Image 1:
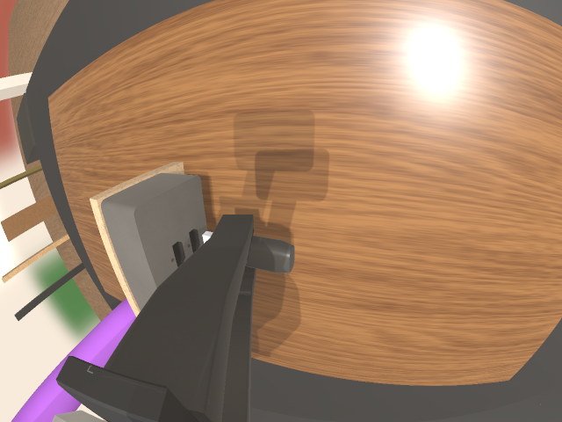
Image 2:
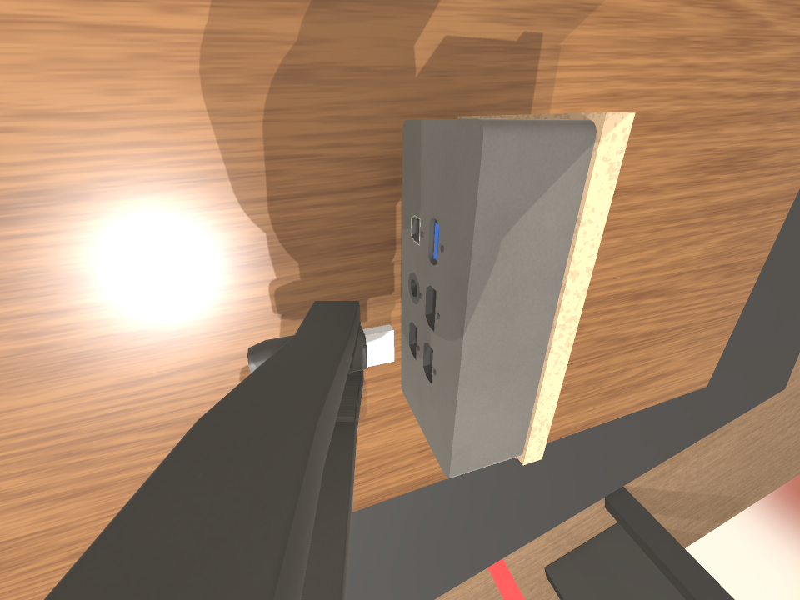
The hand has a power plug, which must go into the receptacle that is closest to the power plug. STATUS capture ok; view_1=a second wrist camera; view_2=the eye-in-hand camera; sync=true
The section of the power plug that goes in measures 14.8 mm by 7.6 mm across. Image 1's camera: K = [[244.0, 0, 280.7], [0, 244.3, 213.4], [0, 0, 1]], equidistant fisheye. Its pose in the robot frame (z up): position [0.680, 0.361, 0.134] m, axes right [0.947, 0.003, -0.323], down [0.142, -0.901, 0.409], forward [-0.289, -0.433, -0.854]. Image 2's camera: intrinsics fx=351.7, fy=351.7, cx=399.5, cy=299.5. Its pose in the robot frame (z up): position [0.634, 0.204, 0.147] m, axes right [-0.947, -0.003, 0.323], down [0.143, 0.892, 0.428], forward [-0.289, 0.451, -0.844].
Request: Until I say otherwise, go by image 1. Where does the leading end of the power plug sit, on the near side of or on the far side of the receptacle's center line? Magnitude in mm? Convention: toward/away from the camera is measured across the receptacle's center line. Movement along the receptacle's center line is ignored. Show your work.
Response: Image 1: tip at [207, 242], receptacle at [195, 240]
Image 2: tip at [391, 341], receptacle at [412, 339]
Let g be the gap along the axis, d the offset away from image 1's camera, and s the offset downward in image 1
s ≈ -0.7 mm
In image 1 it looks 7.7 mm out along the axis: 0.81 g + 0.58 d = 7.7
In image 2 it looks -0.8 mm across the axis (down is positive): -0.96 d - 0.3 s = -0.8
Solving: g = 8.8 mm, d = 1.1 mm
=> far side, 1.1 mm

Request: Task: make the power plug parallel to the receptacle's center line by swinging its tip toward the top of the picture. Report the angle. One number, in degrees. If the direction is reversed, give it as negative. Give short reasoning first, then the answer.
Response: Tip at [207, 242]
50 mm back along its center line: [286, 258]
If it were straight, that would be at [286, 259]
The difference has a component of 1.5 px toward the top of the picture
At about 1.87 px/mm, that's 1.5 / 1.87 = 0.8 mm
Its tail end leans asin(0.8 / 50) = 1° that way, so its tip points toward the bottom of the picture
=> 1
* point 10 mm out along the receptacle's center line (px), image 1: [208, 243]
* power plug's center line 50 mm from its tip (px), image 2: [260, 365]
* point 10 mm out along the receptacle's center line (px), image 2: [389, 343]
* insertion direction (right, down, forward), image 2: [0.95, -0.14, 0.29]
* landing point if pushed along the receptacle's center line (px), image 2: [411, 337]
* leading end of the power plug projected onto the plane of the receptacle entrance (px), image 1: [196, 239]

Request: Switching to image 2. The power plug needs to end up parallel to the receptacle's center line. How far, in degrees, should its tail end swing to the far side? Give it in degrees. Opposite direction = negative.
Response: -1
